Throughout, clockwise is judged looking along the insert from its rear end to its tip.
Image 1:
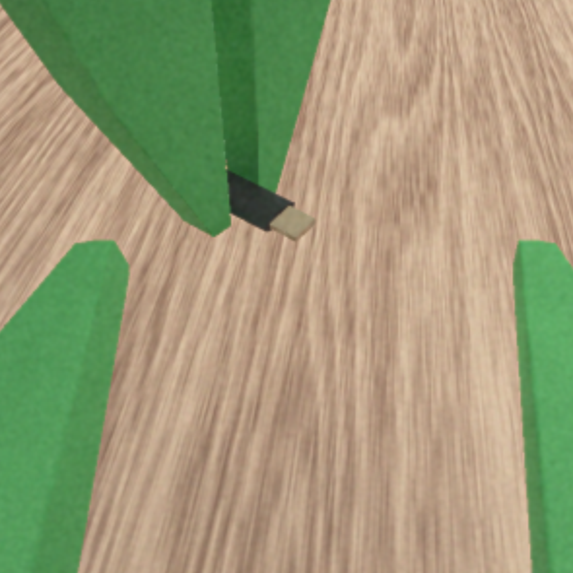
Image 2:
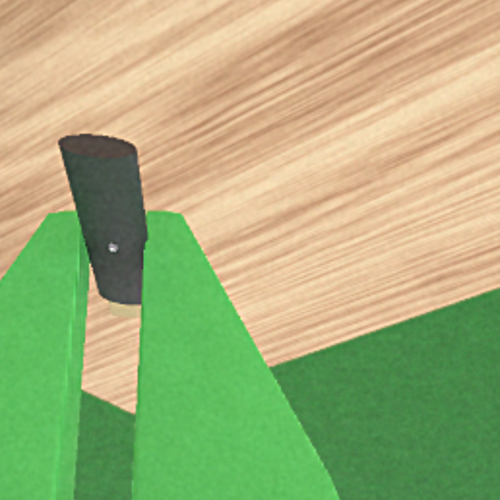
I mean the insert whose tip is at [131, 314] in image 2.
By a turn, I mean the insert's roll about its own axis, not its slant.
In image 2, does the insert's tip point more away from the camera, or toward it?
Away
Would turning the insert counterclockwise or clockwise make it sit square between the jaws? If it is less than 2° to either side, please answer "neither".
Counterclockwise
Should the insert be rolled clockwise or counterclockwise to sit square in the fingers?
Counterclockwise
